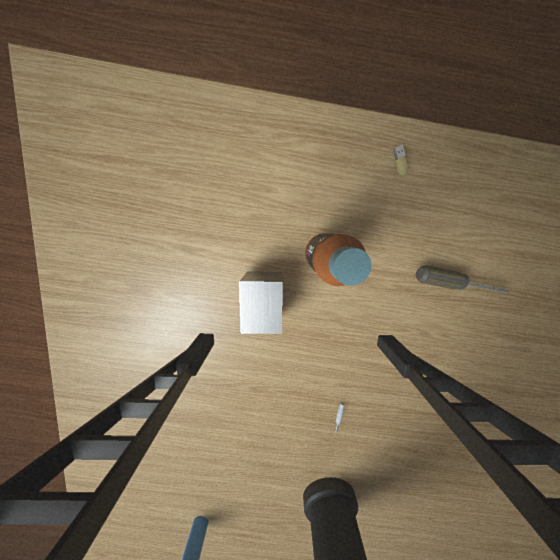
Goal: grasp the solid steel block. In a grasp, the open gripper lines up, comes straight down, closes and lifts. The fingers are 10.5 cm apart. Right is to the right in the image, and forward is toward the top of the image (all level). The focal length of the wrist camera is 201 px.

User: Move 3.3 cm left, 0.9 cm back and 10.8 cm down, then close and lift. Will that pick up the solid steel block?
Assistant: Yes.
